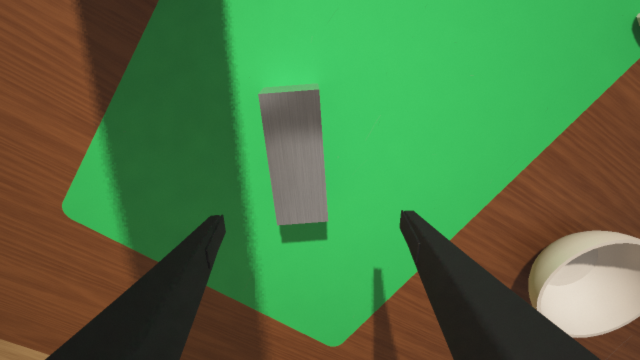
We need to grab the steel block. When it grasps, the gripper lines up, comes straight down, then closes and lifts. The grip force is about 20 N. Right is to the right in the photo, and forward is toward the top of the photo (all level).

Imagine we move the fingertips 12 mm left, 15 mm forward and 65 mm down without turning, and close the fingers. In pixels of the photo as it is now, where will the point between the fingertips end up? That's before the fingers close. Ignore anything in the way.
(293, 153)

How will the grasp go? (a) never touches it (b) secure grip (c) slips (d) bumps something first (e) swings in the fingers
b

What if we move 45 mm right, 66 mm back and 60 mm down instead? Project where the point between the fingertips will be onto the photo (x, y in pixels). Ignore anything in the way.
(369, 253)

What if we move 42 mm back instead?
(313, 283)

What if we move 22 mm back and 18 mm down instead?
(312, 236)

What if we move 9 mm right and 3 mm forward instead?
(329, 215)

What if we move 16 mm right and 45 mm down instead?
(336, 184)

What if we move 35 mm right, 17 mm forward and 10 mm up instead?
(385, 200)

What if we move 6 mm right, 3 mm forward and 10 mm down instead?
(323, 206)
